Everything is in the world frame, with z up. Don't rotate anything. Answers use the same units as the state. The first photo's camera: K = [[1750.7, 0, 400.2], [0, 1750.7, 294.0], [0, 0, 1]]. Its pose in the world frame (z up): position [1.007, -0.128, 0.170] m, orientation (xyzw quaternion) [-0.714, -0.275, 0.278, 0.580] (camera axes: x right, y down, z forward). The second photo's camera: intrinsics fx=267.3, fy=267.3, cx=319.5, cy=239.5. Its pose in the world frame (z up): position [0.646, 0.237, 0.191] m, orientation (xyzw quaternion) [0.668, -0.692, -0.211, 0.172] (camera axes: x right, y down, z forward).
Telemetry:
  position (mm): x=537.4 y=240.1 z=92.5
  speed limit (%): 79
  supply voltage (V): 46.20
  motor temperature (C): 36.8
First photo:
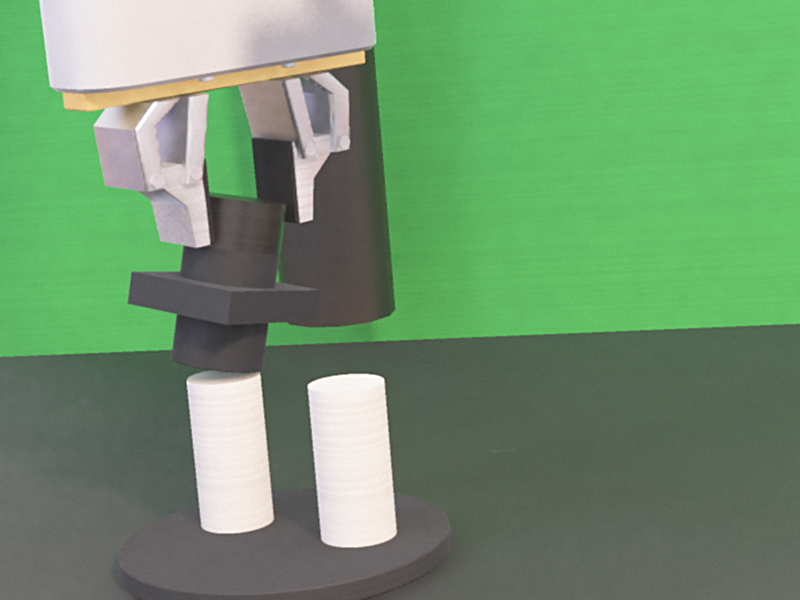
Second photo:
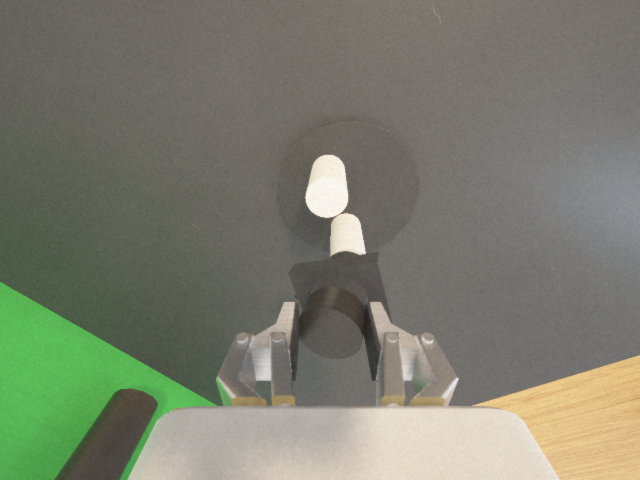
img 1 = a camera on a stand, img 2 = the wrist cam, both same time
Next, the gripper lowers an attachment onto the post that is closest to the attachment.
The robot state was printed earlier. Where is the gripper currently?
x=537.4 y=240.1 z=92.5

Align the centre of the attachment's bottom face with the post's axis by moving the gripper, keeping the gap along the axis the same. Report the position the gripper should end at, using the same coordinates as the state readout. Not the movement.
x=541.2 y=239.5 z=92.5
